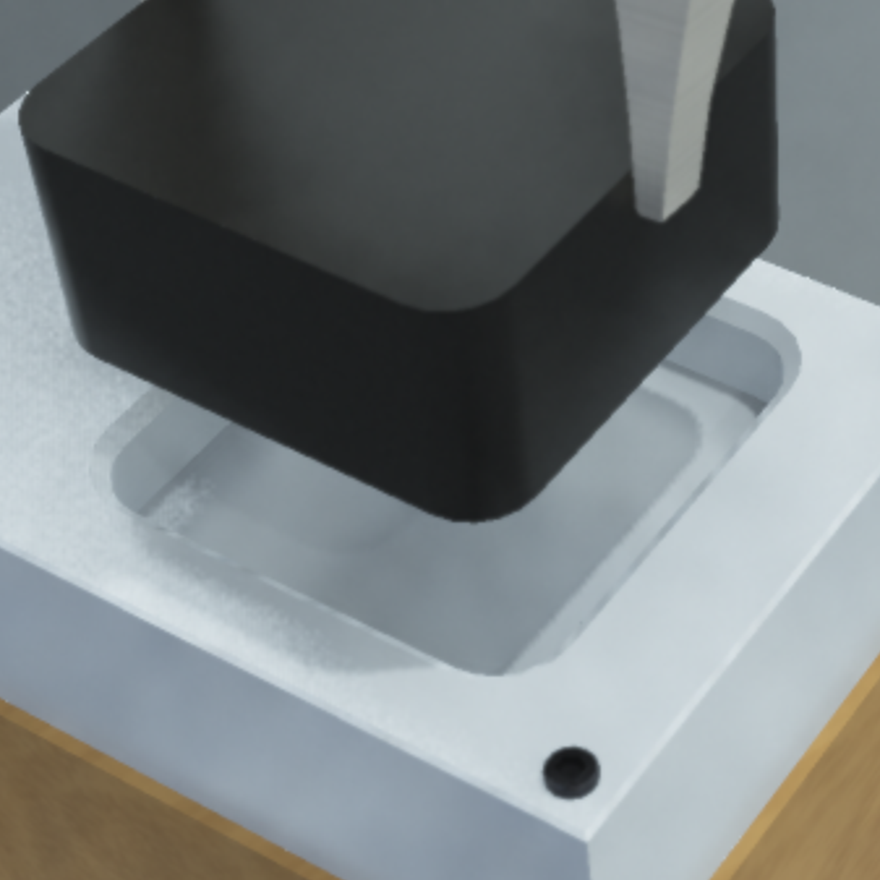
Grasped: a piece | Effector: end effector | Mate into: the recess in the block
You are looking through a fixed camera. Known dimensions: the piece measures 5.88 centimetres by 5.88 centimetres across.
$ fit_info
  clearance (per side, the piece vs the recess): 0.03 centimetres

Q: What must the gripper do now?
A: It's lined up and straight, so push it straight in.
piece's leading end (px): (431, 268)
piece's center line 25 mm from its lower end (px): (407, 86)
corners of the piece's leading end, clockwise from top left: (42, 333), (381, 42), (804, 207), (493, 543)
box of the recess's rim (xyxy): [77, 177, 809, 685]
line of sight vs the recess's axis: 45.7°
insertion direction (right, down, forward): [0.01, 0.72, 0.70]
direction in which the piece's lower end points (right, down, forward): [0.01, 0.72, 0.70]
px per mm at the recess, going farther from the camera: 6.1
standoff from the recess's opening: 21.3 mm
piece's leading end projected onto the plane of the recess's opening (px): (450, 408)
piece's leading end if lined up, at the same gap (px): (432, 268)
